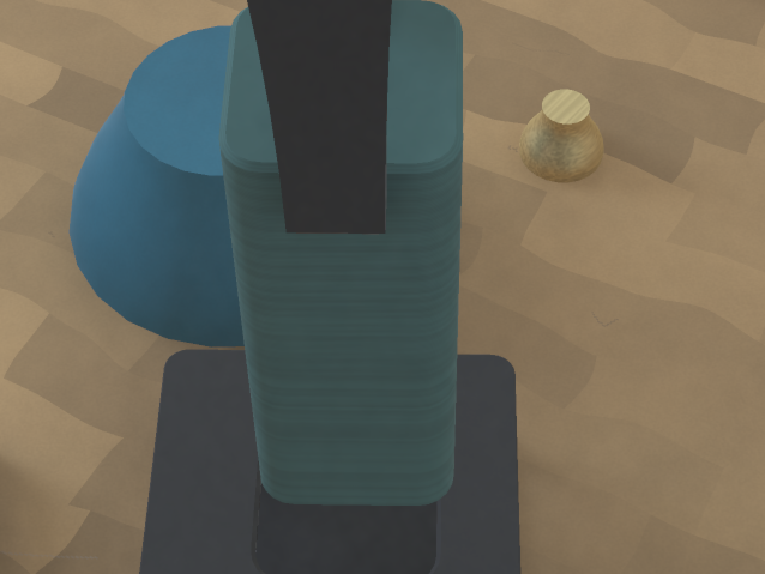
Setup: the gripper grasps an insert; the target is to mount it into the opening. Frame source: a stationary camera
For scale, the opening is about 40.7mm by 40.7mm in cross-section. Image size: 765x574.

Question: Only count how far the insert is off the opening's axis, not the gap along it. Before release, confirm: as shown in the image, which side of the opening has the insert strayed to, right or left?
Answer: Right
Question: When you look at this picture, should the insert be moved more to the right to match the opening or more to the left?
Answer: left
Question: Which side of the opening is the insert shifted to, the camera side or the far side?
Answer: The camera side, 3.9 mm.
